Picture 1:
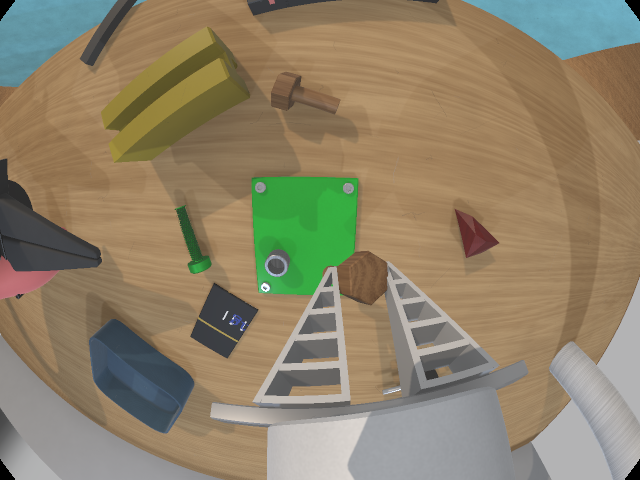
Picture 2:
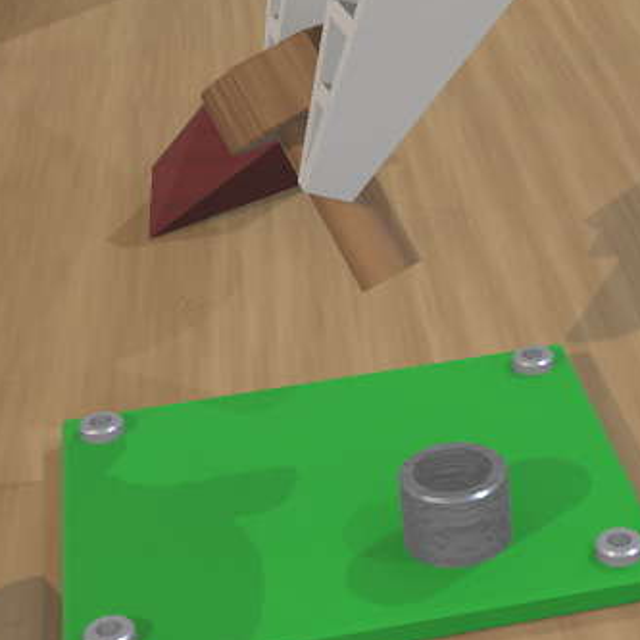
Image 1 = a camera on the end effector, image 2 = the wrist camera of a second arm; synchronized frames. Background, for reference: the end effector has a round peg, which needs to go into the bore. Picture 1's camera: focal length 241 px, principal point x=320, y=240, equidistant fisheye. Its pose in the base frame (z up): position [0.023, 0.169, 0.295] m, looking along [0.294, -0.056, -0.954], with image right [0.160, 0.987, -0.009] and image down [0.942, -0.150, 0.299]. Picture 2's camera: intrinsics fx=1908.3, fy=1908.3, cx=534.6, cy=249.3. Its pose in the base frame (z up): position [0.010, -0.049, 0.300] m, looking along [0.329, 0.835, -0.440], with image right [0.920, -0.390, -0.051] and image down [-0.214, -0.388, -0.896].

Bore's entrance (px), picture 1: x=276, y=266
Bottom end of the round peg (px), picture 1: x=330, y=274
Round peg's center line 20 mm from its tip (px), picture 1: x=352, y=276
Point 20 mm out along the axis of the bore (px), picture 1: x=268, y=283
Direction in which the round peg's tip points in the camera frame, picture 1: [-0.43, 0.08, 0.90]
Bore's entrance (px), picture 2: x=452, y=469
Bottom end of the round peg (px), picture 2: x=392, y=276
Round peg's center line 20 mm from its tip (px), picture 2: x=317, y=141
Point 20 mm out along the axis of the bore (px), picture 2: x=440, y=323
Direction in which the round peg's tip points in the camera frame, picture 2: [0.48, 0.88, 0.05]
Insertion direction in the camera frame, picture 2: [0.05, 0.90, 0.44]
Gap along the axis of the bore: 12 mm
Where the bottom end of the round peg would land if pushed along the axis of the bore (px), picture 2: x=399, y=357
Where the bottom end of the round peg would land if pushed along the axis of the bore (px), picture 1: x=329, y=264
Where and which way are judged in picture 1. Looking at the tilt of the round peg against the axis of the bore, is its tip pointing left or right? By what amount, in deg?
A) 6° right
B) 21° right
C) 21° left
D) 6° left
C
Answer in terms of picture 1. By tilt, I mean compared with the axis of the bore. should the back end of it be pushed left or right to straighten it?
left
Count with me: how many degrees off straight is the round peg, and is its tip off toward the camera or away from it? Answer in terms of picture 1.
27 degrees, away from the camera.
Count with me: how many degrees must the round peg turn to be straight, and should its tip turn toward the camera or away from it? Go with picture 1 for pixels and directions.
27 degrees, toward the camera.
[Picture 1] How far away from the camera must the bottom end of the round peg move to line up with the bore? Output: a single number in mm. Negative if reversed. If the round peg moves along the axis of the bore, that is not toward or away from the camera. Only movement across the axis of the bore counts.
7
